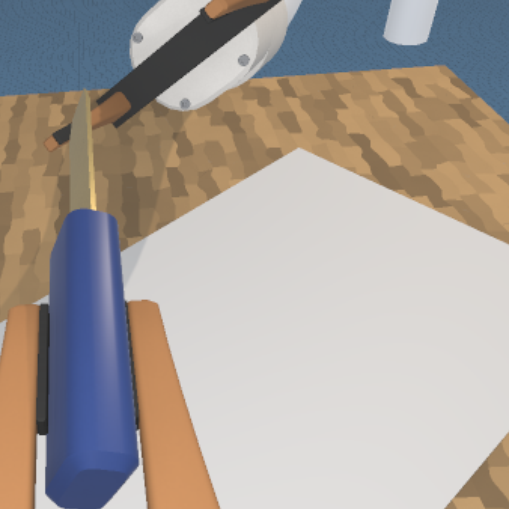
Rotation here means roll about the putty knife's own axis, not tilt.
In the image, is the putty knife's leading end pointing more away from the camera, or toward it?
Away

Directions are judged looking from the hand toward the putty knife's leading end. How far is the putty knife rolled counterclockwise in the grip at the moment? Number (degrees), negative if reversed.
-19

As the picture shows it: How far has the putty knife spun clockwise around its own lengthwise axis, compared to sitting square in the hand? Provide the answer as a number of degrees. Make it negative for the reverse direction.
+19

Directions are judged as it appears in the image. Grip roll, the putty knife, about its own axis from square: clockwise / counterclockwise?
Clockwise
